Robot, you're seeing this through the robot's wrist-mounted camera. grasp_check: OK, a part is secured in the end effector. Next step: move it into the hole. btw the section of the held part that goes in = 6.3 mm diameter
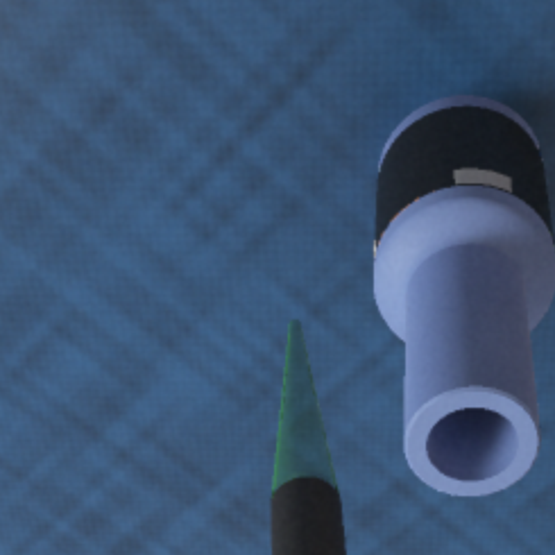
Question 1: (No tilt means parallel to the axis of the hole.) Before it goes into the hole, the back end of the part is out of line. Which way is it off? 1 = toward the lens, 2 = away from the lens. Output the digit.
1
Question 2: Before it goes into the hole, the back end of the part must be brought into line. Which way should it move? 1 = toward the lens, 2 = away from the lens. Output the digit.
2
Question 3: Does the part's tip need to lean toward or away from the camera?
It needs to lean toward the camera.
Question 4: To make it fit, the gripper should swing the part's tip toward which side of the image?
Right
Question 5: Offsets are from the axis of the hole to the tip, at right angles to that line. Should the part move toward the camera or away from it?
away
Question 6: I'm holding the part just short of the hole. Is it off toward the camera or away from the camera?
It's off toward the camera.
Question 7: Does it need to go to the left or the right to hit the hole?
right
